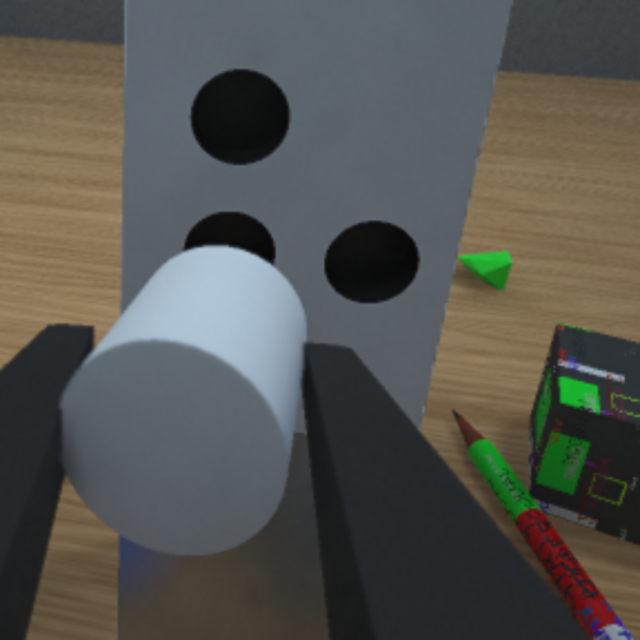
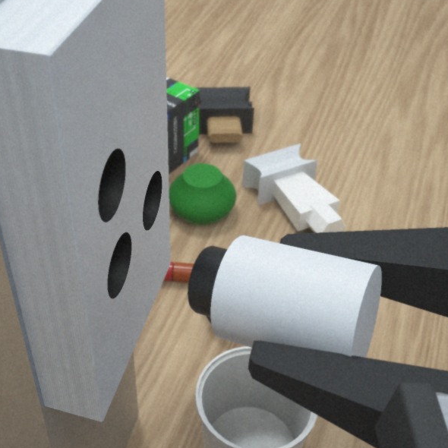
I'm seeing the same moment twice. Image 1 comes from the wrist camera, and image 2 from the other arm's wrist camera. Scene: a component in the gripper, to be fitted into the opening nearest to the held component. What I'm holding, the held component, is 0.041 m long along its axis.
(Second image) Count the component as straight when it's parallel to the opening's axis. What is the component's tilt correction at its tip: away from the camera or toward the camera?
The tip needs 13° toward the camera.
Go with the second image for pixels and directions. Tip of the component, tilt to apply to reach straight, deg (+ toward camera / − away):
13°
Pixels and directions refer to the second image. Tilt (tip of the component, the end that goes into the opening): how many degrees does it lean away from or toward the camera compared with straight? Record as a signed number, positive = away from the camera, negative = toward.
13°
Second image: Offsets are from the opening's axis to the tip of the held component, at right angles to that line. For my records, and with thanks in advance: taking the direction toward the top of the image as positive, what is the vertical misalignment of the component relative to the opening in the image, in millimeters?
+1.2 mm
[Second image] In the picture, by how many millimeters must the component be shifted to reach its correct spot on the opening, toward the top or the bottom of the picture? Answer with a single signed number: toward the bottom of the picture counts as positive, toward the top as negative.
+1.2 mm
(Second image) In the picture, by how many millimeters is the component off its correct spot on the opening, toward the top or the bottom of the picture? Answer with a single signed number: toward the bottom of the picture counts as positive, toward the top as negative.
-1.2 mm
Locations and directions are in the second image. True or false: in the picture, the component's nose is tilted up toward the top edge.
True
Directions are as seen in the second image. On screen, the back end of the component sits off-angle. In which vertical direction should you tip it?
Up
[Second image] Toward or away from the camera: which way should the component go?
Away from the camera
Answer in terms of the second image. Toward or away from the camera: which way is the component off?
Toward the camera
